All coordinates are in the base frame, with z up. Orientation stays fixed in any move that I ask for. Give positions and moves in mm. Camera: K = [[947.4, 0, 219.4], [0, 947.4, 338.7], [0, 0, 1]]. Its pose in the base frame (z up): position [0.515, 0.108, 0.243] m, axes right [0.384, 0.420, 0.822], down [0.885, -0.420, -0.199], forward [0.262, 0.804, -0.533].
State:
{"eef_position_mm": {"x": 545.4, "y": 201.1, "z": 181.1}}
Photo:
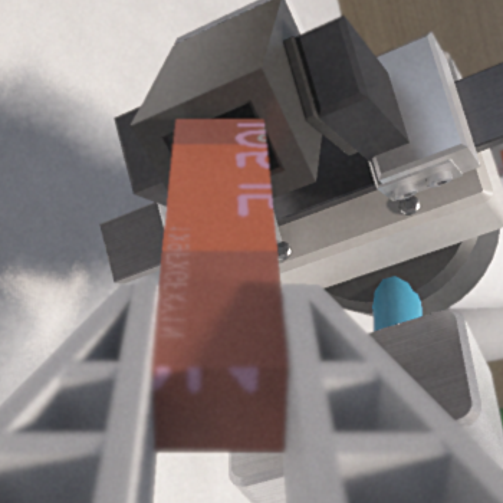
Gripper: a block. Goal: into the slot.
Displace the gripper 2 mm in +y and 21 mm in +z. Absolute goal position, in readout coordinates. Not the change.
{"x": 545.4, "y": 203.1, "z": 202.1}
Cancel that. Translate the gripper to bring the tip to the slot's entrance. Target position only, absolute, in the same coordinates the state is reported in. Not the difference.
{"x": 546.2, "y": 203.9, "z": 180.0}
